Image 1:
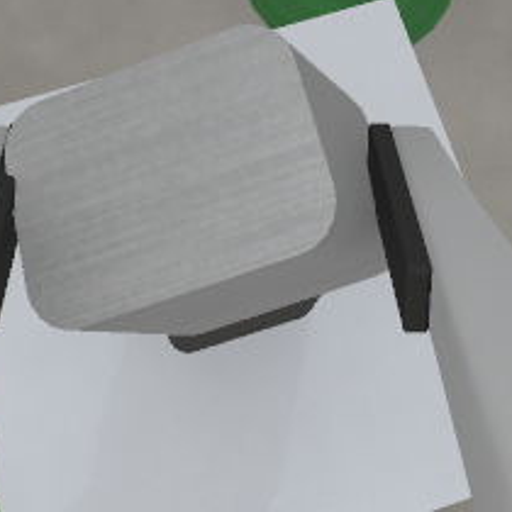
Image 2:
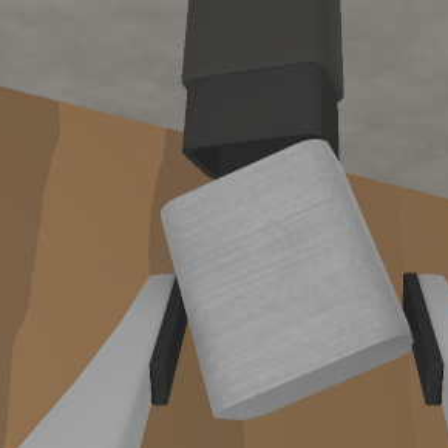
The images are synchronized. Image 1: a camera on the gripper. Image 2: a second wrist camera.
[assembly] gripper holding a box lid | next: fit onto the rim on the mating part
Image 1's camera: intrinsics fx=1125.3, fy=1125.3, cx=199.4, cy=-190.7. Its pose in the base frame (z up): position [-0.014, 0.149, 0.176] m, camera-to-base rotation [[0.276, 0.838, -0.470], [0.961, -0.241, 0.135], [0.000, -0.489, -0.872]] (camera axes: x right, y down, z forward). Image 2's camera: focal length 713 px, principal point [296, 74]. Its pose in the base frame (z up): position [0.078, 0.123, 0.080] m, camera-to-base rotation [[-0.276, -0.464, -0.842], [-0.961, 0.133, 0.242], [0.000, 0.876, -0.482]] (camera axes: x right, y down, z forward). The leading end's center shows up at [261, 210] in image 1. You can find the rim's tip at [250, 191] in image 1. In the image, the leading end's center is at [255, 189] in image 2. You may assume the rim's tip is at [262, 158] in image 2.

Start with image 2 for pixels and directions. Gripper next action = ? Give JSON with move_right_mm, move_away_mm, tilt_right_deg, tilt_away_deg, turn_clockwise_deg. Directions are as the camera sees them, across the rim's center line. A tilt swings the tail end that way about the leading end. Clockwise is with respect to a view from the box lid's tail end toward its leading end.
{"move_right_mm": 1.2, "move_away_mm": 3.4, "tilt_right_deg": -19, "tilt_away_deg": 5, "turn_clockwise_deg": -1}
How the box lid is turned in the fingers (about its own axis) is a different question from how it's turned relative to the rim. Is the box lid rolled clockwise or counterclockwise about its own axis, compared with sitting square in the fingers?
counterclockwise
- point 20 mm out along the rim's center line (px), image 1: [257, 156]
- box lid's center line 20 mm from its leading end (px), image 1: [205, 189]
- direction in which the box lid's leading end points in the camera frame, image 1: [0.33, 0.41, 0.85]
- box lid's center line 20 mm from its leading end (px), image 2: [292, 299]
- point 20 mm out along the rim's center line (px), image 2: [259, 268]
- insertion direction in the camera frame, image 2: [0.00, -0.88, 0.48]
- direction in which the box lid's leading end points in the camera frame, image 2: [-0.33, -0.80, 0.50]
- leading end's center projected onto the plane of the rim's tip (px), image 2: [256, 151]
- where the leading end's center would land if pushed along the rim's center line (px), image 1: [258, 221]
